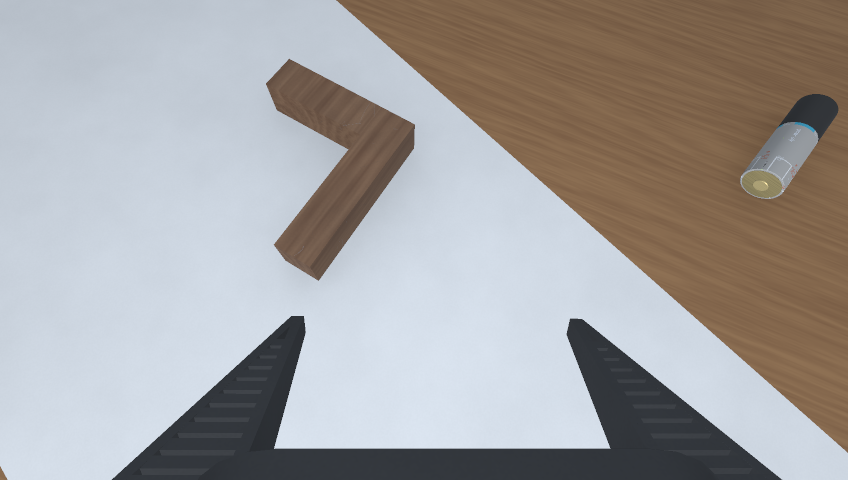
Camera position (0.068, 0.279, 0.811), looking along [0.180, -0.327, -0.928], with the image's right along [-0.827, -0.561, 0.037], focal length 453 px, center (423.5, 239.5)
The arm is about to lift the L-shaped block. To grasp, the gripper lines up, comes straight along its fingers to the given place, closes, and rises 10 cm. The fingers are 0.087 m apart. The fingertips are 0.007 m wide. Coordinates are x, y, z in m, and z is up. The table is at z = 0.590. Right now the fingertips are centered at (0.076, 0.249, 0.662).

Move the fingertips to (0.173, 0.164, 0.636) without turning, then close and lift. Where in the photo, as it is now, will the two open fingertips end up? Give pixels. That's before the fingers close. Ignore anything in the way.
(274, 76) and (455, 80)

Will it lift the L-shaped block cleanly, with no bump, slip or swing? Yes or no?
No
